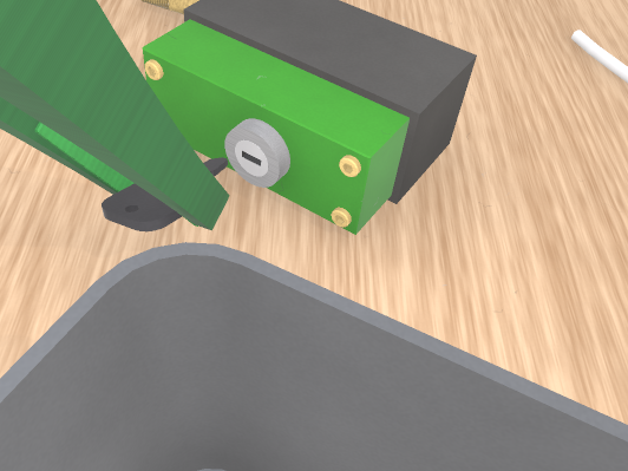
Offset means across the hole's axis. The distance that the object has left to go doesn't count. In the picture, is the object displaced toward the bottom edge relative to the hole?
No

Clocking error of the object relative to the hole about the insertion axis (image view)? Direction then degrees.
CCW 14 deg

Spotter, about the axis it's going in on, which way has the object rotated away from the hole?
Counterclockwise

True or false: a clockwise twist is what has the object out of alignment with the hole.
False

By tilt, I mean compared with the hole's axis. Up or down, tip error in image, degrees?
Down 7°

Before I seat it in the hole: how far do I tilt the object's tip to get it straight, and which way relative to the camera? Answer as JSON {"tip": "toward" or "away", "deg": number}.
{"tip": "toward", "deg": 6}

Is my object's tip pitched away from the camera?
Yes.

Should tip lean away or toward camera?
toward

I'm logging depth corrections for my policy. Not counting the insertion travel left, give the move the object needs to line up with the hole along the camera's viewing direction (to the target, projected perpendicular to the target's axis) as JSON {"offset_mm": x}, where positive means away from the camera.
{"offset_mm": -4.2}

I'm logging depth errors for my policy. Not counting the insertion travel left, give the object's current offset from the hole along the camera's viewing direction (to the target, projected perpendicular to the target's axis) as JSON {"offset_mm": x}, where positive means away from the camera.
{"offset_mm": 4.2}

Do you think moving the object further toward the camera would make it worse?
No
